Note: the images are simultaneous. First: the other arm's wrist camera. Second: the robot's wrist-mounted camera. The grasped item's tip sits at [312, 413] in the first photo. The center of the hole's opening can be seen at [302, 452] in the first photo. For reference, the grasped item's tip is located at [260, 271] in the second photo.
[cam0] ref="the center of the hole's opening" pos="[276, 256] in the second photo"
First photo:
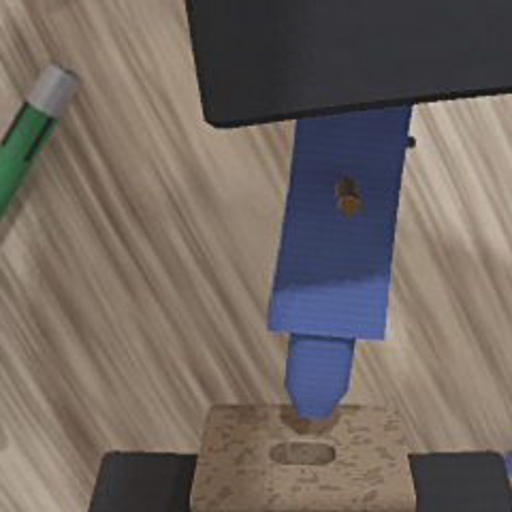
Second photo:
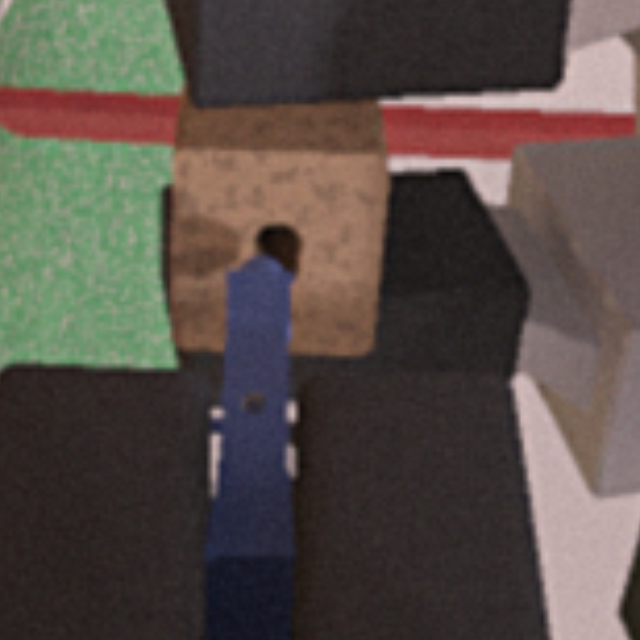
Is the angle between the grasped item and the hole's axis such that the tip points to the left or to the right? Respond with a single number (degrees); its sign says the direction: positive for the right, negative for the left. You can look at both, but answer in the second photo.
0
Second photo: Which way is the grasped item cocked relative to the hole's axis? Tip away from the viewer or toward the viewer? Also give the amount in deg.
6° away
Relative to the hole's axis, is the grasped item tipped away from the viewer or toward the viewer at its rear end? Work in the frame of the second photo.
toward
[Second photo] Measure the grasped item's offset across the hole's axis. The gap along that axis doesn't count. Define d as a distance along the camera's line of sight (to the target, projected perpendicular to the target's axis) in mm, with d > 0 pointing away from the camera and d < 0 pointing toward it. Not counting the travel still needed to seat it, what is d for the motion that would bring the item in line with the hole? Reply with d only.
0.7
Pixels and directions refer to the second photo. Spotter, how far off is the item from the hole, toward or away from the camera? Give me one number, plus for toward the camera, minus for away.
+0.7 mm
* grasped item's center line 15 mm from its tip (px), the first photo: [337, 224]
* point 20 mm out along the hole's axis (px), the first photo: [302, 197]
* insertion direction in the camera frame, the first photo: [0.00, 0.94, 0.34]
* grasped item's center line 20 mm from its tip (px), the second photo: [254, 454]
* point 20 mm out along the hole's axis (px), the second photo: [275, 461]
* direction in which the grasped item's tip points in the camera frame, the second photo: [0.03, -0.29, 0.96]
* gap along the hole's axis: 2.8 mm
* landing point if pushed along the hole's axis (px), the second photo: [260, 247]
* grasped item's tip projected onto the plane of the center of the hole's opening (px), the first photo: [312, 444]
